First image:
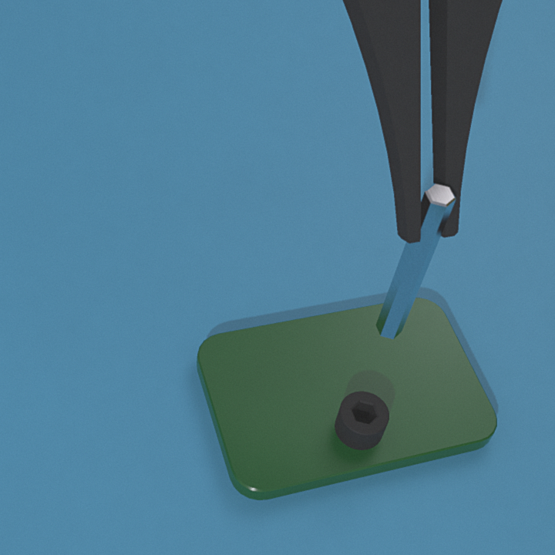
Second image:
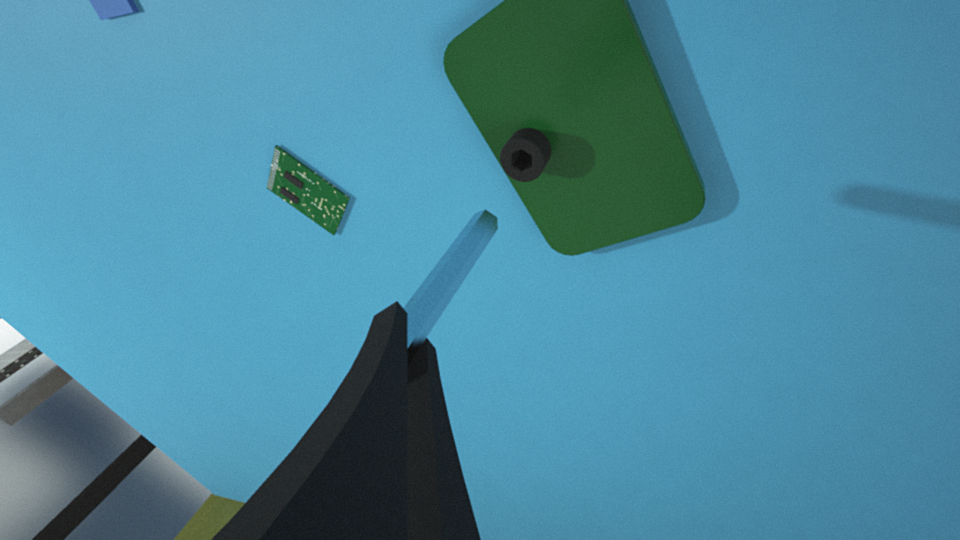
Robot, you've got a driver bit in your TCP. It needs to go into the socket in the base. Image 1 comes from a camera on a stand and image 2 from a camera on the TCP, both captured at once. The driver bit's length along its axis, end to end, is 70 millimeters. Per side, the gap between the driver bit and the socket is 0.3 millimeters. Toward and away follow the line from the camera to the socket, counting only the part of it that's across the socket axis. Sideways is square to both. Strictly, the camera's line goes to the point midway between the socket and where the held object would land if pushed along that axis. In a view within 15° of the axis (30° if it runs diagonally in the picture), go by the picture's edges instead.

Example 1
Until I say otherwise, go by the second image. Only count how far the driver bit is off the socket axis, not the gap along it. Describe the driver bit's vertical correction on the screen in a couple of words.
Move it down

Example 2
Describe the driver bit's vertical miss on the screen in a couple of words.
Too far up

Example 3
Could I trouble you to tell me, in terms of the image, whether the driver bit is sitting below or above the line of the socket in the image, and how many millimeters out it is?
Above, 2 mm

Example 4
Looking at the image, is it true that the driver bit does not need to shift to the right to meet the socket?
Yes

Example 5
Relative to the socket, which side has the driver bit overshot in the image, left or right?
Right

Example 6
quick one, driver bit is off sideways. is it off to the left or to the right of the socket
to the right
